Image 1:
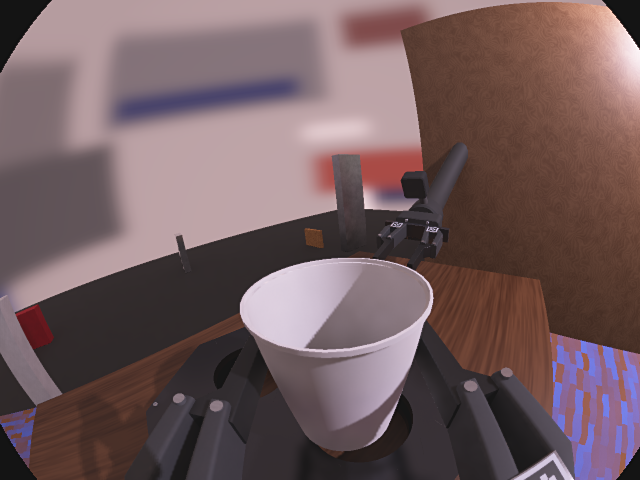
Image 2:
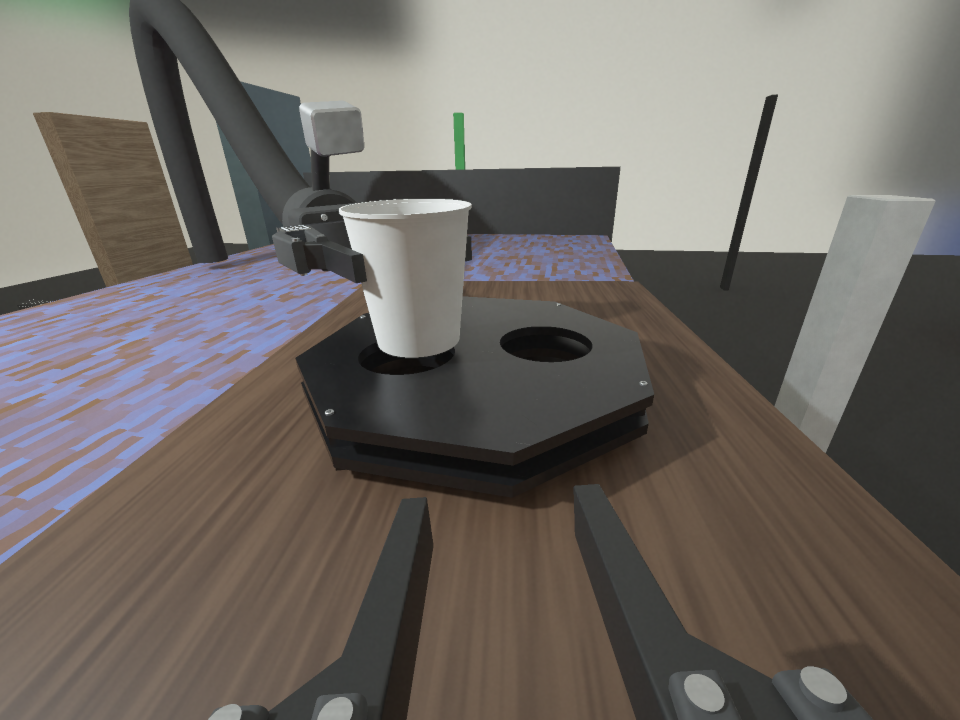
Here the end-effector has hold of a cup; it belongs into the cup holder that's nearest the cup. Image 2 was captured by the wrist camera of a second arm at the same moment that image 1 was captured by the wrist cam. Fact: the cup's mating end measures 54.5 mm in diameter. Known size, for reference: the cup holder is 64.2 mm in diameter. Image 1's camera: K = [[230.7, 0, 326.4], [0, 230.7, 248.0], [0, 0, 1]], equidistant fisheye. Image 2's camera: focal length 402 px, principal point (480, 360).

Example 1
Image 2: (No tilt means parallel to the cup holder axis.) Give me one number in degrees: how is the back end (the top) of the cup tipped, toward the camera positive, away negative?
+2.0°
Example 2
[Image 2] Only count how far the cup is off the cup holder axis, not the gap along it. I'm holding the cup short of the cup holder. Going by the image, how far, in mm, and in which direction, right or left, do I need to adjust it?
8.8 mm, left
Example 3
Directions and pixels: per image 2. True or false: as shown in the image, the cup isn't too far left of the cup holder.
True
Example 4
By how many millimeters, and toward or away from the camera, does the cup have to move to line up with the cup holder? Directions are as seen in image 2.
4.1 mm toward the camera.
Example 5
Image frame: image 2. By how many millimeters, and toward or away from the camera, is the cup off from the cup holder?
4.1 mm away from the camera.
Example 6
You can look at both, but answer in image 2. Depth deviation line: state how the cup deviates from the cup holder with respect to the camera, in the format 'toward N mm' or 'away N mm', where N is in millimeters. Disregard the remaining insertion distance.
away 4.1 mm
